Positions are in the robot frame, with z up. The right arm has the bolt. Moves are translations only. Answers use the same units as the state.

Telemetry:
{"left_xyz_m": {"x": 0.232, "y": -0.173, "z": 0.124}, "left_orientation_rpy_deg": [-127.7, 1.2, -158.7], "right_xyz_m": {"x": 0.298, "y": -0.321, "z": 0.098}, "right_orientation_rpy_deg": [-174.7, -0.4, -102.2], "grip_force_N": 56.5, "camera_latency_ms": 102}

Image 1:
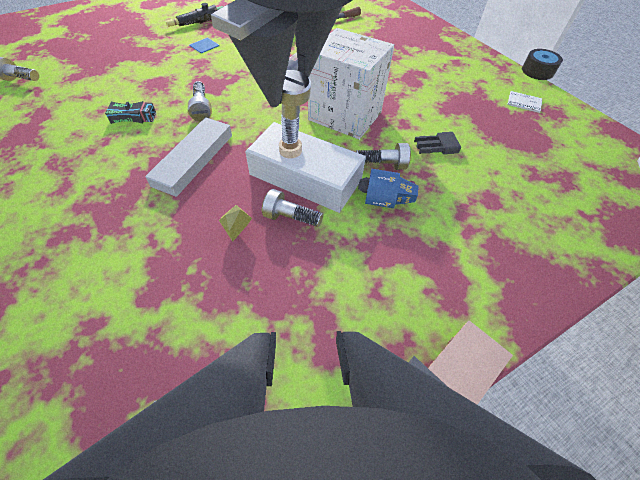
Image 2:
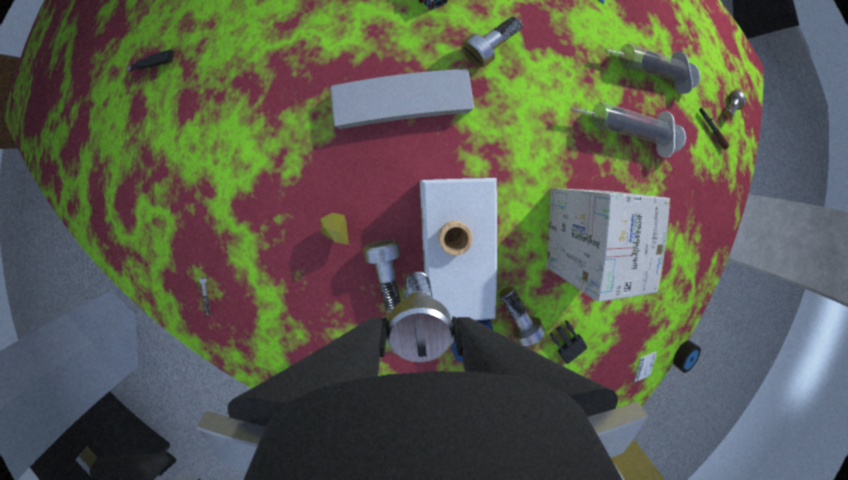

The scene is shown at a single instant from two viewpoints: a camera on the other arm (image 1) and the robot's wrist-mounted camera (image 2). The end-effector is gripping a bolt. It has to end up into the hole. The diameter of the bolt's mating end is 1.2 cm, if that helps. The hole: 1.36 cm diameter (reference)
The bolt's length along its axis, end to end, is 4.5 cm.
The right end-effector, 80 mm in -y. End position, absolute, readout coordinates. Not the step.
{"x": 0.298, "y": -0.401, "z": 0.098}
